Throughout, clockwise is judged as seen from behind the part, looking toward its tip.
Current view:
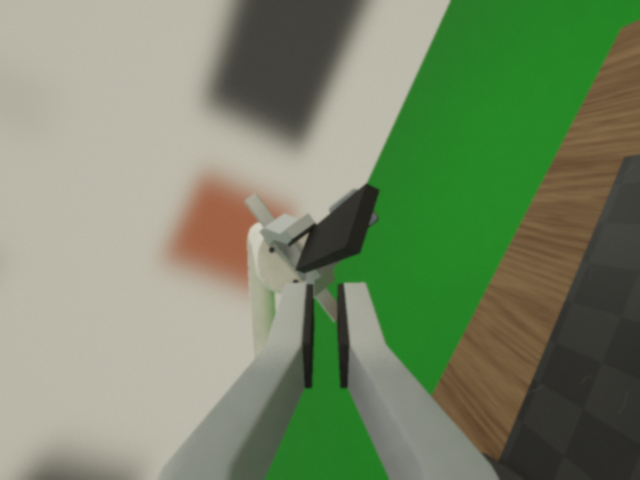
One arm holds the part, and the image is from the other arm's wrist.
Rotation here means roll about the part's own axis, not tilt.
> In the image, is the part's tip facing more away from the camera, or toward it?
Toward
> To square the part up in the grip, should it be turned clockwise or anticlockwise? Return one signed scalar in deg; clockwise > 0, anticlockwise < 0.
-31.9
